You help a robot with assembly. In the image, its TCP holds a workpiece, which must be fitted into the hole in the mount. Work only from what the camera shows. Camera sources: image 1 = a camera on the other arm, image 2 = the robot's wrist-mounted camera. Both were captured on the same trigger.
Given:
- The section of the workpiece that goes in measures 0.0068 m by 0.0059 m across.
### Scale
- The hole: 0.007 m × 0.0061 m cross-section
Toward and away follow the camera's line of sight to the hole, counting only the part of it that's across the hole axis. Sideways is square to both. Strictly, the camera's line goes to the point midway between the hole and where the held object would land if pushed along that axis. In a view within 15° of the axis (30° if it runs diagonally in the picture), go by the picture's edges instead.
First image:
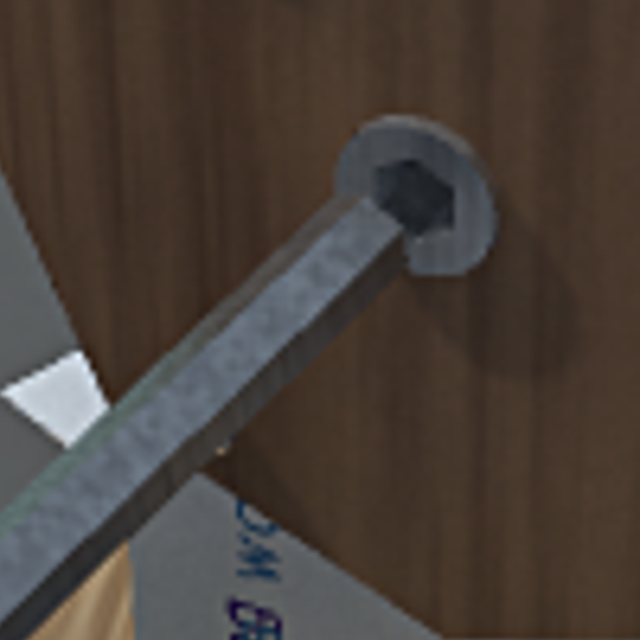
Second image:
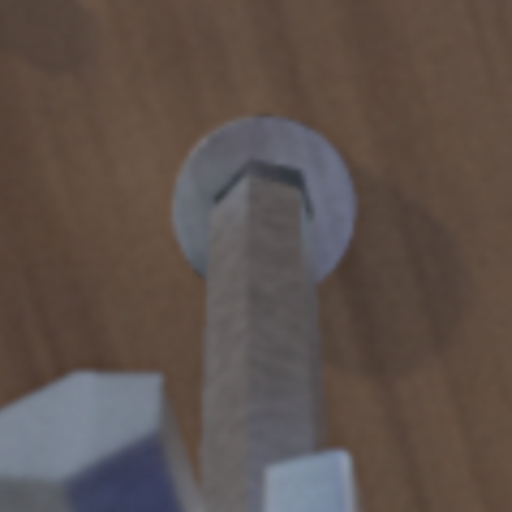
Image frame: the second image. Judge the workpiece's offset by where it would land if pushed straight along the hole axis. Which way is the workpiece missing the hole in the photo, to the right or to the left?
It's missing it to the left.
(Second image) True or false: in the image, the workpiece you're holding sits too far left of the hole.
True
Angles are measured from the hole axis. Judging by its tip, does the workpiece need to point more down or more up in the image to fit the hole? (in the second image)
down
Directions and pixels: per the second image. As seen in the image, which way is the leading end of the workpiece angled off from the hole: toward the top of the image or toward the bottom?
top
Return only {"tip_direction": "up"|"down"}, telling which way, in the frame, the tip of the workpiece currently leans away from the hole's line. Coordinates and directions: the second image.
{"tip_direction": "up"}
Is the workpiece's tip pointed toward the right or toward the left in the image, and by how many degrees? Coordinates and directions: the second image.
Toward the right, 10°
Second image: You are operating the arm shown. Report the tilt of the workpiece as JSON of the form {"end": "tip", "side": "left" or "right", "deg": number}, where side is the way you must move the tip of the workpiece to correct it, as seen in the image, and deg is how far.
{"end": "tip", "side": "left", "deg": 10}
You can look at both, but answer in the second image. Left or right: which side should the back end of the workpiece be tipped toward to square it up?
Right
